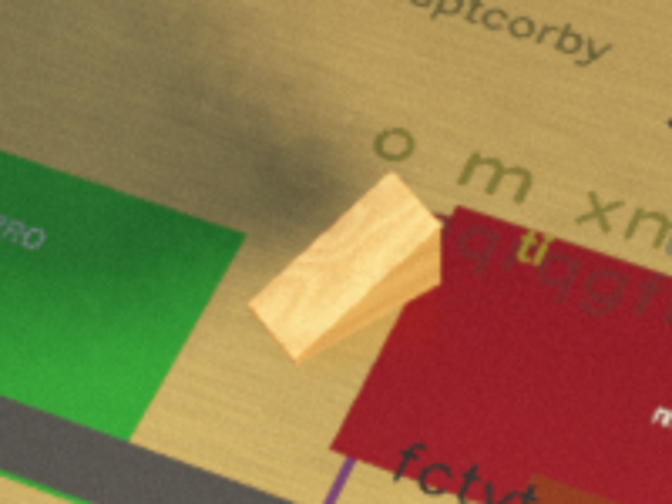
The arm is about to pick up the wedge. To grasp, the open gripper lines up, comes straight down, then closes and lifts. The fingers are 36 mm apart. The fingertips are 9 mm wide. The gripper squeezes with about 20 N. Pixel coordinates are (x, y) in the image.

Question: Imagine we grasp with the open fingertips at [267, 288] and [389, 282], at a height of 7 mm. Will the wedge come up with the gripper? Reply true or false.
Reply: false
